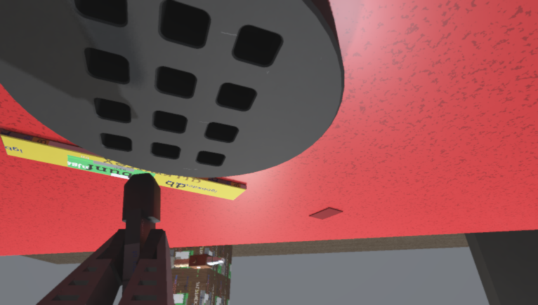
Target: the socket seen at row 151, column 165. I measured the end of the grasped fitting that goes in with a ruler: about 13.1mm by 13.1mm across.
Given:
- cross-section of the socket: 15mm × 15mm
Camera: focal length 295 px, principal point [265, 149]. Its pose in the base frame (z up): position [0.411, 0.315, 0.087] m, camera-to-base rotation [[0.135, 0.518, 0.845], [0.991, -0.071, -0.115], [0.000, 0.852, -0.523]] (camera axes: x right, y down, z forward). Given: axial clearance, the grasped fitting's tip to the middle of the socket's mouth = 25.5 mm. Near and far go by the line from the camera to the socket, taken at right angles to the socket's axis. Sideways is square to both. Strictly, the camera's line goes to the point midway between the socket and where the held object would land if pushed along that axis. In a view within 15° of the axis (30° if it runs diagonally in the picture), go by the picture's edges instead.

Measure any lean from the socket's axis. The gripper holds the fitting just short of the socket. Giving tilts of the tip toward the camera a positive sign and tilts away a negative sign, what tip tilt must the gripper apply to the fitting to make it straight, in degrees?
-3.6°
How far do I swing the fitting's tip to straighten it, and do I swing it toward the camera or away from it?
3.6°, away from the camera
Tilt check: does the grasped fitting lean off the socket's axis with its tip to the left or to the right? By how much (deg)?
10.2° left
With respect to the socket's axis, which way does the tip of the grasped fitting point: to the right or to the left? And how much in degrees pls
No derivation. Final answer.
10.2° left
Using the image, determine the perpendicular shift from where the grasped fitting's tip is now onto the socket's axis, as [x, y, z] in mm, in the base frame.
[19.6, -2.7, 0.0]
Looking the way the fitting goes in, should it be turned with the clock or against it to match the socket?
With it
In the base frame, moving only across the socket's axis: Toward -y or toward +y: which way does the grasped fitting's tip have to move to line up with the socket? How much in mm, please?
2.7 mm -y
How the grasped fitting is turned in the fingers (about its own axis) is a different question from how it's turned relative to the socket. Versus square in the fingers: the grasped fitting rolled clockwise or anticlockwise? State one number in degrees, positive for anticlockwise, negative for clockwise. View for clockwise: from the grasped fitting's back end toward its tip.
-1.4
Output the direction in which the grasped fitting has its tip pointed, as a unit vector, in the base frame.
[-0.14, -0.12, -0.98]
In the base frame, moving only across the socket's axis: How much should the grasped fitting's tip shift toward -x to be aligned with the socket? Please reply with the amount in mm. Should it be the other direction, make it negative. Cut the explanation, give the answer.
-19.6
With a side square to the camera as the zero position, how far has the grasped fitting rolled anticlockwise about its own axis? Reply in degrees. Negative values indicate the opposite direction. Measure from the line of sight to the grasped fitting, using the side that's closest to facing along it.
+19.6
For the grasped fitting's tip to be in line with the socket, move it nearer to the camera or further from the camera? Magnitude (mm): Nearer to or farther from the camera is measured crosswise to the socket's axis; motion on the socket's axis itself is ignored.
18.2 mm further
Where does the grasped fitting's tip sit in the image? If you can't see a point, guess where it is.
[143, 176]
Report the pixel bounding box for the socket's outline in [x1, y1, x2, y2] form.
[151, 142, 180, 159]
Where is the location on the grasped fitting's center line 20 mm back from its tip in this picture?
[142, 219]
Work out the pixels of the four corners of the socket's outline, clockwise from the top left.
[151, 142], [180, 147], [177, 159], [151, 155]
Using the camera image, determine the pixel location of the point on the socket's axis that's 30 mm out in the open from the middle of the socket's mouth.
[155, 201]
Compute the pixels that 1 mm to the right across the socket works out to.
1.9
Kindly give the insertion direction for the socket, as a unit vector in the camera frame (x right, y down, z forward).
[0.00, -0.85, 0.52]
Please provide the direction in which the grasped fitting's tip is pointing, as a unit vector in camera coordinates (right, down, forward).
[-0.14, -0.90, 0.41]
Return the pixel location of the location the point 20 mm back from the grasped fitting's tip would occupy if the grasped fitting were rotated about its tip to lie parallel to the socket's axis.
[133, 218]
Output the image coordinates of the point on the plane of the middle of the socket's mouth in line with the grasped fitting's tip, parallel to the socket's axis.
[154, 131]
